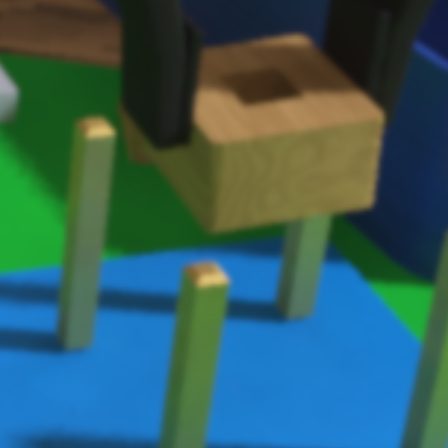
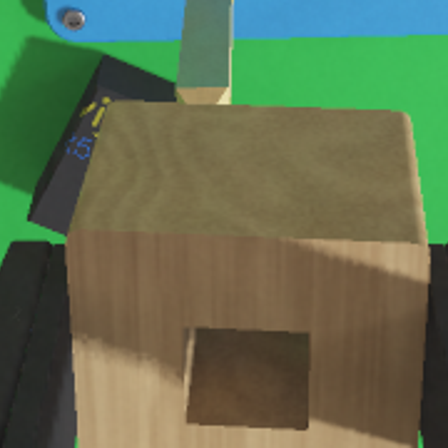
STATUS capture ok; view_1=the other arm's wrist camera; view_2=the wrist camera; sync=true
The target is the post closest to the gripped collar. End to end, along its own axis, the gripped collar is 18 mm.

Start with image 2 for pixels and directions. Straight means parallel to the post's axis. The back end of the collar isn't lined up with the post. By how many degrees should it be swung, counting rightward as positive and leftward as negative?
+3.4°
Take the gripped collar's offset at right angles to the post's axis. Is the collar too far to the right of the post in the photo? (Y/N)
Y
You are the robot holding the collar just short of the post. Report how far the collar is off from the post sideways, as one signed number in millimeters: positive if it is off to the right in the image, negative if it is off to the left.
+6.5 mm
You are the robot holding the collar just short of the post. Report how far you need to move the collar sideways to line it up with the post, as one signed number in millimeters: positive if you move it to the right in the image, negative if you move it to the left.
-6.5 mm
